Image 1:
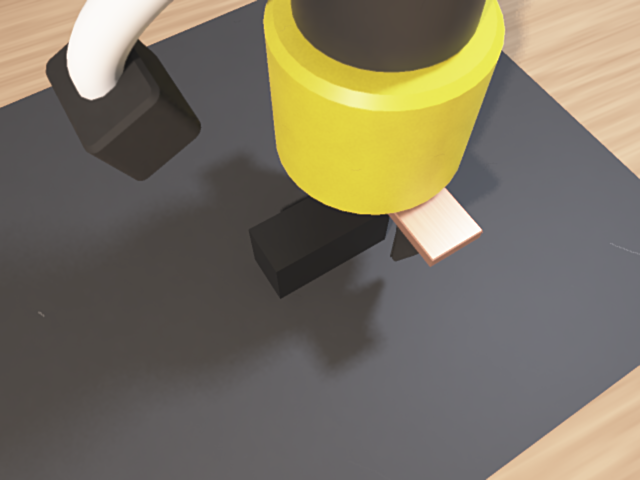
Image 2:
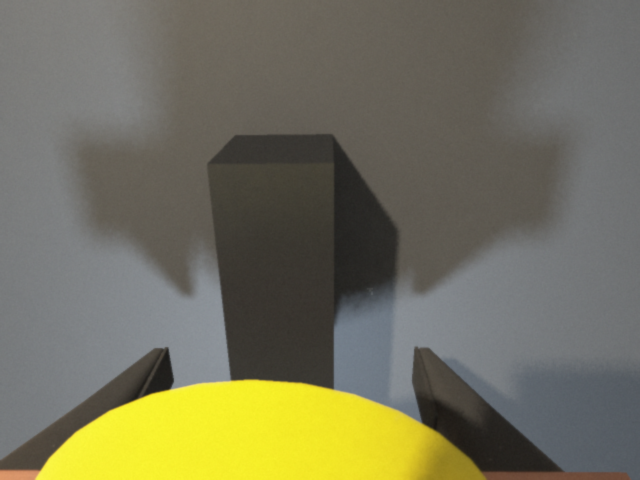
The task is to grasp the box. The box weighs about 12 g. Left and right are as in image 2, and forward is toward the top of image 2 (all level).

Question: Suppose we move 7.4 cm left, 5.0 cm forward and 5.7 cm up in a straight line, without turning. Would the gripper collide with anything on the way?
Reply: No
